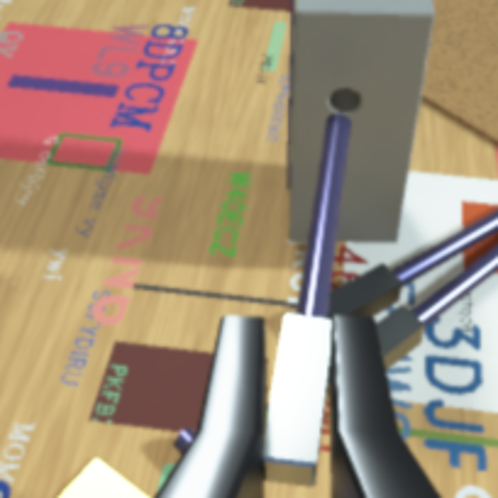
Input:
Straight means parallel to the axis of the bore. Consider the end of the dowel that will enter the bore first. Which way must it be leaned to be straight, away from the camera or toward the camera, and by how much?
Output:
Away from the camera, 2°

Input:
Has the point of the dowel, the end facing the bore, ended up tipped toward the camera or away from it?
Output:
Toward the camera

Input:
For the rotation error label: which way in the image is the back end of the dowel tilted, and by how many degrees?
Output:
Left, 8°

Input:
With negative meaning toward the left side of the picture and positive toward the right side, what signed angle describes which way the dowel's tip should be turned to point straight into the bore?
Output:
-8°

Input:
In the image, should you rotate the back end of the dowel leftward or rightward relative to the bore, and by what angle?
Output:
Rightward, 8°

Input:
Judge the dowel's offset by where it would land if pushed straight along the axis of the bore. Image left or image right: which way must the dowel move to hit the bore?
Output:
Image right

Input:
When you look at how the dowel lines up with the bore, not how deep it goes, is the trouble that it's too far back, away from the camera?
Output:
No

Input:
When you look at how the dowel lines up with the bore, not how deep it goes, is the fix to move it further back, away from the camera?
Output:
Yes
